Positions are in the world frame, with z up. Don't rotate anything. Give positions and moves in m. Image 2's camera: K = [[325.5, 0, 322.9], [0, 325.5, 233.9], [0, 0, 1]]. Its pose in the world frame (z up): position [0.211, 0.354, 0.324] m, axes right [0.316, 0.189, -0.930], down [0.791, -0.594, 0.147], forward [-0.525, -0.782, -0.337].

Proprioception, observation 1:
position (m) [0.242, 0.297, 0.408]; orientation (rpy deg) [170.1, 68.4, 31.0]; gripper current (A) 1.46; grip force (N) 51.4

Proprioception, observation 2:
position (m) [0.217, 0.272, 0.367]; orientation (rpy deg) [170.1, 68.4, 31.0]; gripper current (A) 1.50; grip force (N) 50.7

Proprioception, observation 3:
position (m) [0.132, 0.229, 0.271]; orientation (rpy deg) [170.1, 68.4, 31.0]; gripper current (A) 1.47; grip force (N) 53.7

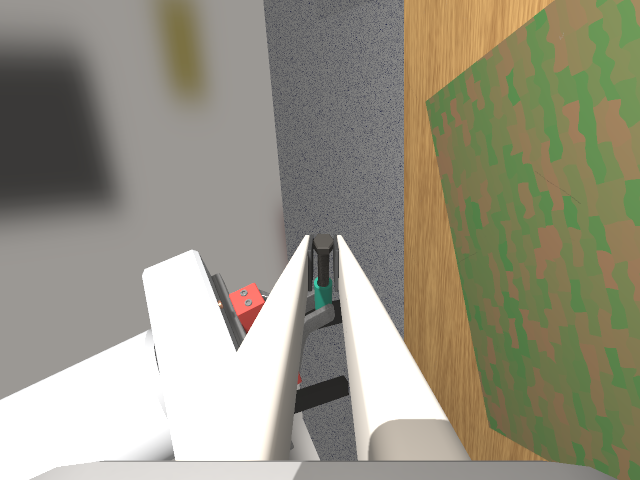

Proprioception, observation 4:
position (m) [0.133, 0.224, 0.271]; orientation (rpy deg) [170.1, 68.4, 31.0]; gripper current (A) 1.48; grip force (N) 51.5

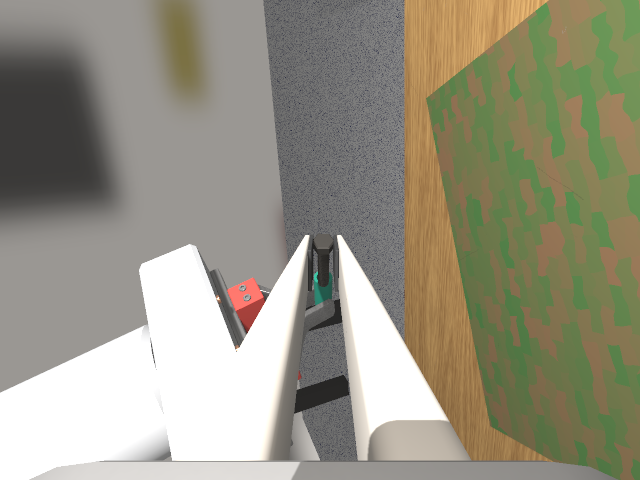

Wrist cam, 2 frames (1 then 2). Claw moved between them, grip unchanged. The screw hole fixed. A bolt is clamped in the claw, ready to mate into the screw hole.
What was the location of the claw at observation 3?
[0.132, 0.229, 0.271]
